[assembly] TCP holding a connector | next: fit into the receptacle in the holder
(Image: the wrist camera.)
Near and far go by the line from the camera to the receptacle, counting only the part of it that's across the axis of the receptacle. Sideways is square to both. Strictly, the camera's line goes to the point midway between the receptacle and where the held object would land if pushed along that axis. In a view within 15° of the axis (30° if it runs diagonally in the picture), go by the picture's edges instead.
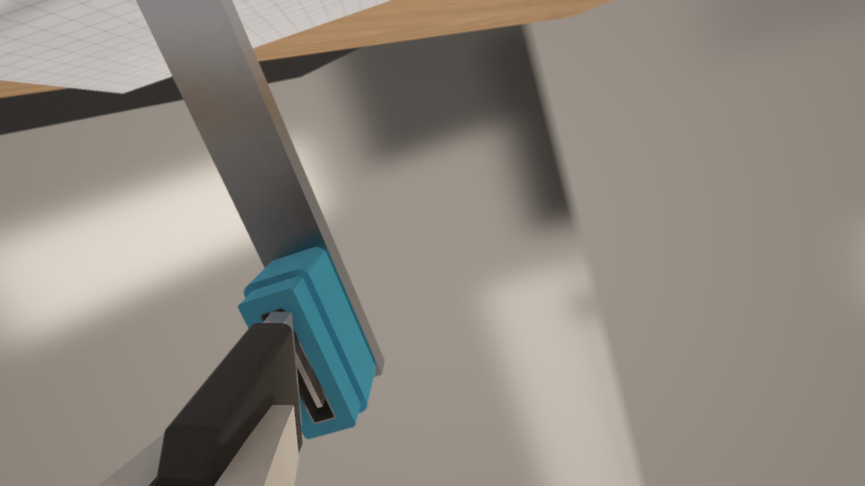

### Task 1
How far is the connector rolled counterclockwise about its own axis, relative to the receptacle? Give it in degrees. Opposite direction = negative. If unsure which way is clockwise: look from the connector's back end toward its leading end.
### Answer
-19

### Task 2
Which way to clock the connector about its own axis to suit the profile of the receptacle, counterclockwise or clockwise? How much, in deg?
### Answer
counterclockwise, 19 degrees

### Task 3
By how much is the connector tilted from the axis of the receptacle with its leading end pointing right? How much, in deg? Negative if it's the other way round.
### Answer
0

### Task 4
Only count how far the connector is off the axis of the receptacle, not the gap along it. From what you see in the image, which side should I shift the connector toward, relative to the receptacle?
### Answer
The right

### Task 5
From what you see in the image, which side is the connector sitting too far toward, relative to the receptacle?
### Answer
The left
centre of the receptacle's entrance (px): x=299, y=368
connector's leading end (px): x=287, y=370
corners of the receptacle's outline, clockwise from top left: x=261, y=315, x=282, y=309, x=334, y=417, x=314, y=422
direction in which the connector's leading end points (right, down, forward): [0.01, -0.31, 0.95]
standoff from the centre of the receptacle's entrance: 2.0 mm
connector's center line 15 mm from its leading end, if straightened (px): x=267, y=406
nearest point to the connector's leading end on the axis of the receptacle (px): x=297, y=372
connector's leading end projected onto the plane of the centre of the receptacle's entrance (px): x=289, y=366
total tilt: 0 degrees
